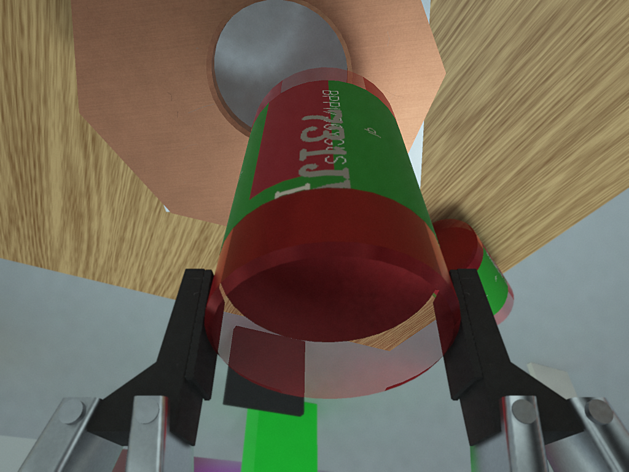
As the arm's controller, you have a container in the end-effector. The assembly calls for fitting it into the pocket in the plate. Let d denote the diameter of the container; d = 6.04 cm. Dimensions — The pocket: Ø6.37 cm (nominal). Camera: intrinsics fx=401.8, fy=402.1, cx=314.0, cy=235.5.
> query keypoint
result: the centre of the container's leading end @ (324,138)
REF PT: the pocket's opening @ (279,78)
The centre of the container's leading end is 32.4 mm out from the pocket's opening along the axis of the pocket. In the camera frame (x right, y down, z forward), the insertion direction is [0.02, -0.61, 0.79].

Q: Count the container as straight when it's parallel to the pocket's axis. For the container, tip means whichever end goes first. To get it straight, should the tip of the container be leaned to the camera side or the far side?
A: Lean it 3.5° to the far side.

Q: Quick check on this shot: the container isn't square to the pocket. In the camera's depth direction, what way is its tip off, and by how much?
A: Toward the camera, 3.5°

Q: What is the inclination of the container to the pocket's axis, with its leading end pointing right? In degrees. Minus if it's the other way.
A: -1.8

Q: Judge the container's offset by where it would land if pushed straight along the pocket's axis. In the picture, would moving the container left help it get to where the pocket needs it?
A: Yes

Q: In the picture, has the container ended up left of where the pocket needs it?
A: No

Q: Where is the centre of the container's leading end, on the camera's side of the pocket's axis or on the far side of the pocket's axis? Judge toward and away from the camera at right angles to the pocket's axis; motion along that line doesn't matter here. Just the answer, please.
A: Far side

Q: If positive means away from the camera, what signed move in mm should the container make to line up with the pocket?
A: -11.6 mm

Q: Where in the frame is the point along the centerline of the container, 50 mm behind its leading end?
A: (327,211)

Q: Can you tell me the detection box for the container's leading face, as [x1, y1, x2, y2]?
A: [257, 71, 391, 193]

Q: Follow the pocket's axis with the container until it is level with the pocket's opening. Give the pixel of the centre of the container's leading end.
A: (324,110)

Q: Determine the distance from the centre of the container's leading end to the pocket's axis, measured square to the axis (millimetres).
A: 25.9 mm
